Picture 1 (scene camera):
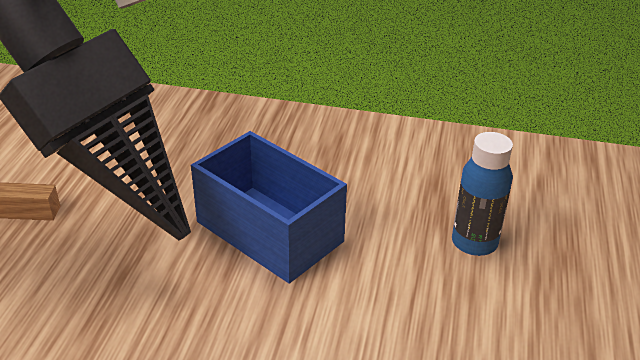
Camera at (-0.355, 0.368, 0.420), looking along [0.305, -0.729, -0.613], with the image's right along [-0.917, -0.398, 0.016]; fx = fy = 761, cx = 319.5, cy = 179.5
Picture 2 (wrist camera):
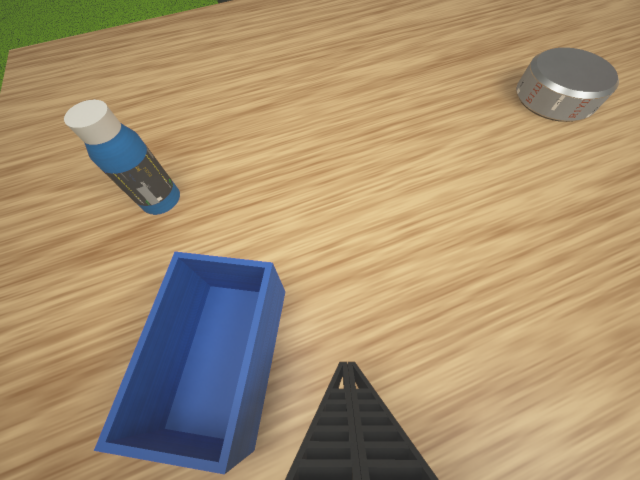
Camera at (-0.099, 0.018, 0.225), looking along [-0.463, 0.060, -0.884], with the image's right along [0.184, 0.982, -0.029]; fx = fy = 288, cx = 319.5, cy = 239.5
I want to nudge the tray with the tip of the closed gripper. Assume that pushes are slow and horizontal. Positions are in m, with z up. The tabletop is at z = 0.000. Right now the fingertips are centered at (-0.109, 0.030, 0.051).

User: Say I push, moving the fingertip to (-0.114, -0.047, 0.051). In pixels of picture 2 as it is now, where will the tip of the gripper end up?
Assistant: (206, 385)

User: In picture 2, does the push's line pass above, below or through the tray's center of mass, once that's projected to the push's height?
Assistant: Below it

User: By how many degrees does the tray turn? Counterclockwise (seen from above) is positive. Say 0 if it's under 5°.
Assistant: -24

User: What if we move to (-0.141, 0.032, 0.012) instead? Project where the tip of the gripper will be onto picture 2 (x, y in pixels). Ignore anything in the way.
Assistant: (335, 323)

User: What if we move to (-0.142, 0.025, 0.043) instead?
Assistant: (326, 313)

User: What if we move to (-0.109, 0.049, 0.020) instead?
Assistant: (372, 364)

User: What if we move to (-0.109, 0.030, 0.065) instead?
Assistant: (348, 365)

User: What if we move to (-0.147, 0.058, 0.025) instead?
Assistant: (371, 304)

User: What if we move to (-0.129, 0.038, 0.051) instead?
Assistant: (352, 328)

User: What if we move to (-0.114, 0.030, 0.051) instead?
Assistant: (345, 357)
